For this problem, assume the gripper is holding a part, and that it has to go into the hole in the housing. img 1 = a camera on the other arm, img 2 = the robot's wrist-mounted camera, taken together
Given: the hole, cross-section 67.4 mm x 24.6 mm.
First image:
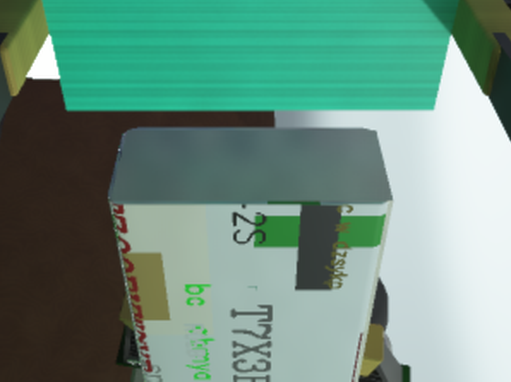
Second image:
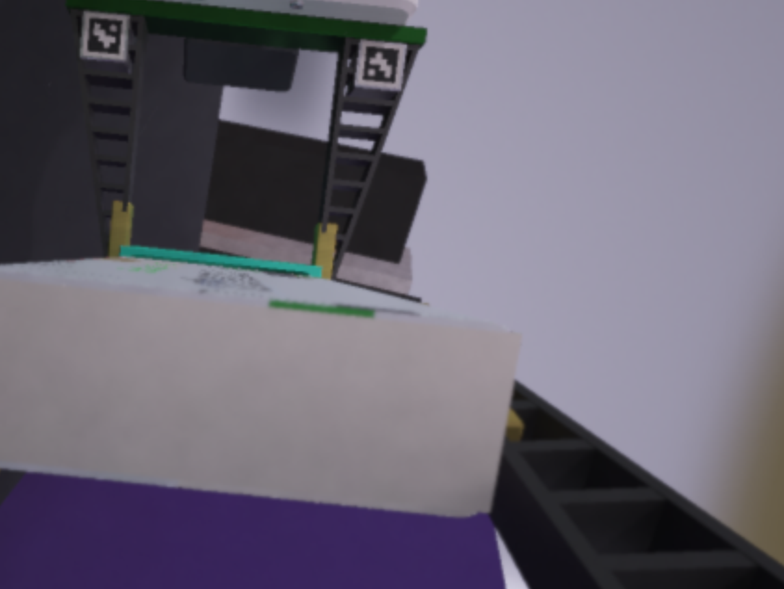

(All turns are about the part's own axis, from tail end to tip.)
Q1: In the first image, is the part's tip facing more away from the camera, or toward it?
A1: Toward
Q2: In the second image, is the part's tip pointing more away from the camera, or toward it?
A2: Away
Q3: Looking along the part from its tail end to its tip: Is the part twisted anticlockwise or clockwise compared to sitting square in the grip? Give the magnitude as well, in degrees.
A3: Clockwise, 9°
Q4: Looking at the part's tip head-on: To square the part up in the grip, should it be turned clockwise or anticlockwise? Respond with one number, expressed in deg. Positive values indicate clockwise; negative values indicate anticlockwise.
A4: +9
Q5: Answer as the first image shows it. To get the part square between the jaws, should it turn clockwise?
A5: Yes
